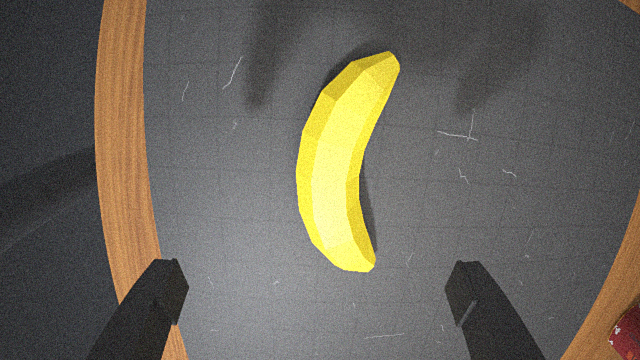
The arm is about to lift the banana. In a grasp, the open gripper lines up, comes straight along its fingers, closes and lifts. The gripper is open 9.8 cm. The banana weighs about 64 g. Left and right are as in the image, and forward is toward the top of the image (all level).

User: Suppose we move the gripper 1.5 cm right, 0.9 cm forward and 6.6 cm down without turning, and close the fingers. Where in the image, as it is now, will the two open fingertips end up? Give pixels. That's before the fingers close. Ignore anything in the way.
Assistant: (253, 189) and (432, 190)

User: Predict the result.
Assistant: It's held firmly, and lifts cleanly.
